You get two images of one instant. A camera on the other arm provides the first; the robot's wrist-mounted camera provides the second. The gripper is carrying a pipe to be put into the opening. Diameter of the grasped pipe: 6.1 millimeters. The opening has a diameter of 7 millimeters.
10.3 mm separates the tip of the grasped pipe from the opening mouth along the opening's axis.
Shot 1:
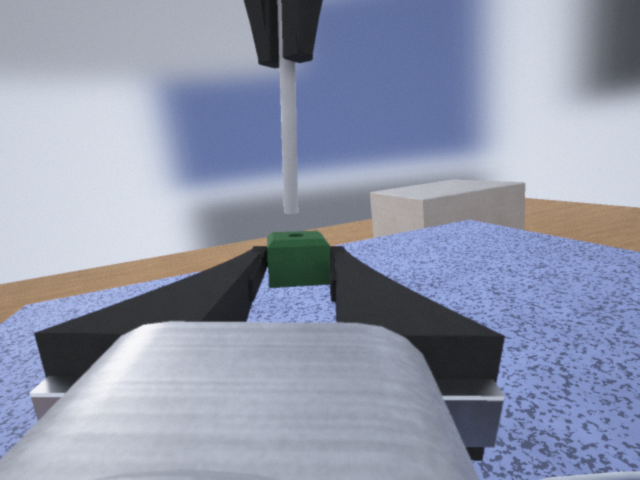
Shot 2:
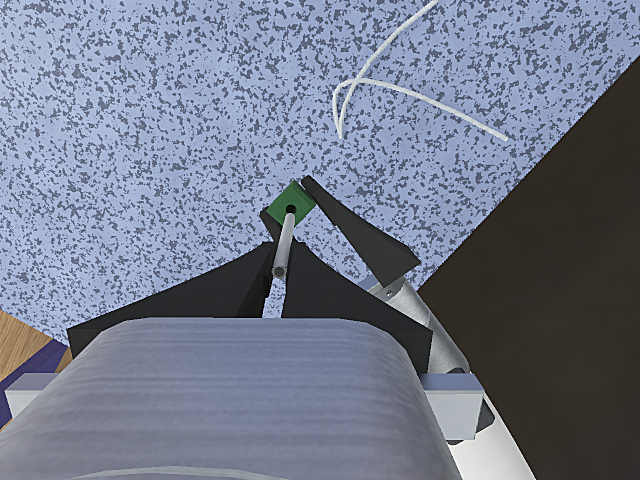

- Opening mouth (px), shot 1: [295, 235]
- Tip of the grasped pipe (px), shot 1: [291, 212]
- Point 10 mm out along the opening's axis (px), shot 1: [295, 212]
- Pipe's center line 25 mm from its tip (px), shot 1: [289, 151]
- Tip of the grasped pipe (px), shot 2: [290, 217]
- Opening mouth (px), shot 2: [291, 209]
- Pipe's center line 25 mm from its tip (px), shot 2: [288, 228]
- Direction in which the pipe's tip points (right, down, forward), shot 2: [-0.03, -0.31, 0.95]
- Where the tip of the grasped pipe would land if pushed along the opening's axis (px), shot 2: [291, 213]
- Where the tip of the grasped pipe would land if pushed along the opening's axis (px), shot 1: [291, 236]

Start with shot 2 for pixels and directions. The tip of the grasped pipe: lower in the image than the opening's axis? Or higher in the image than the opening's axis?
Lower

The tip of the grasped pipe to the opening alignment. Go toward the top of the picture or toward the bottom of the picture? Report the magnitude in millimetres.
2.7 mm up

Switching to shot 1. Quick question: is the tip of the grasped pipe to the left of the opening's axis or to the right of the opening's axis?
Left
